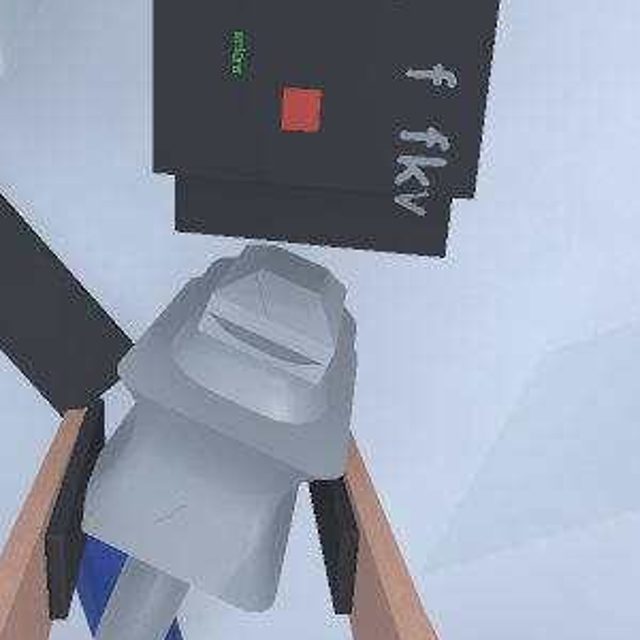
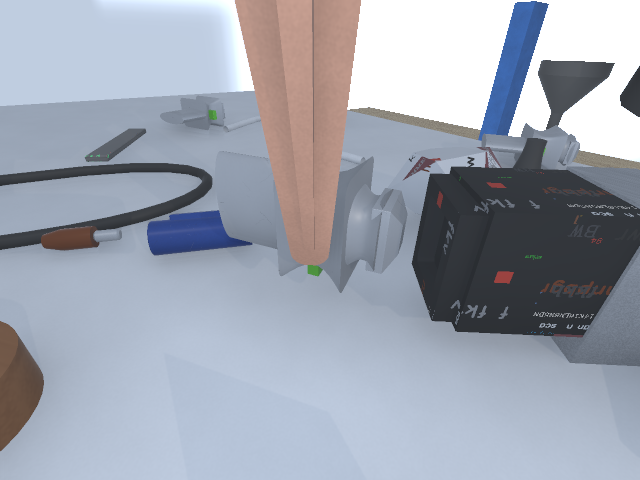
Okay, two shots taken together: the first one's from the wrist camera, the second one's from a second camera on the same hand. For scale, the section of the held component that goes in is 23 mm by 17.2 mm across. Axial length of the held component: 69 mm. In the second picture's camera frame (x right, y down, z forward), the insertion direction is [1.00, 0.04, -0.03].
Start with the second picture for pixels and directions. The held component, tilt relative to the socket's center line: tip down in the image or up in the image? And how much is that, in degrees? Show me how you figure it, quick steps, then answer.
Tip at [402, 234]
50 mm back along its center line: [269, 206]
If it were straight, that would be at [250, 228]
The difference has a component of 25.3 px up in the image
At about 2.83 px/mm, that's 25.3 / 2.83 = 8.9 mm
Its tail end leans asin(8.9 / 50) = 10° that way, so its tip points down in the image
=> Down, 10°

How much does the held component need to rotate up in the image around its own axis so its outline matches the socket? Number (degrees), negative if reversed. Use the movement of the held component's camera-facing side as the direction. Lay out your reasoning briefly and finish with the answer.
Across its tip, its midline runs from [400, 248] to [405, 219]
Matched to the socket, that would run from [399, 249] to [405, 219]
So it's rolled about 1° down in the image
=> 1

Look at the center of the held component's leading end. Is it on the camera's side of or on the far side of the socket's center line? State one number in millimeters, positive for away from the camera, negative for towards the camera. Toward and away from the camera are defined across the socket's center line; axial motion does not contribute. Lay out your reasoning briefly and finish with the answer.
The second picture: tip at [402, 234], socket at [430, 244]
The first picture: tip at [296, 268], socket at [323, 208]
Let g be the gap along the axis, d the offset away from the second picture's camera, and s the offset downward in the second picture
s ≈ -2.9 mm
In the second picture it looks 8.8 mm out along the axis: 0.95 g + 0.3 d = 8.8
In the first picture it looks -3.2 mm across the axis (right is positive): -0.81 d + 0.59 s = -3.2
Solving: g = 8.7 mm, d = 1.8 mm
=> 1.8

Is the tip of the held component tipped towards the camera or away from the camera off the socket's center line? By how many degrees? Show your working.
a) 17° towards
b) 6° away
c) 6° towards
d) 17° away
If it were straight, the held component would be seen about 77° from end-on
It's seen about 94° from end-on
Its tail end leans 94 - 77 = 17° away from the camera, so its tip points towards the camera
=> a

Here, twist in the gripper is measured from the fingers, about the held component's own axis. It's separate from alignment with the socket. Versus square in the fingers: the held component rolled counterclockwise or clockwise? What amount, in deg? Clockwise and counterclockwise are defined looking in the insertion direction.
Counterclockwise, 15°
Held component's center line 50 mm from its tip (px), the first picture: [176, 530]
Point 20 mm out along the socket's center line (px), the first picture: [314, 340]
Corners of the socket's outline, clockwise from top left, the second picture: [430, 194], [449, 223], [430, 297], [416, 260]
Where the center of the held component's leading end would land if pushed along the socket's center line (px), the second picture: [429, 235]
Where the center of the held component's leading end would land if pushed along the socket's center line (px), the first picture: [300, 208]

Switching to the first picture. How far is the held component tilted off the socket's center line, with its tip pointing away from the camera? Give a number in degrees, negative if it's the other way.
-2
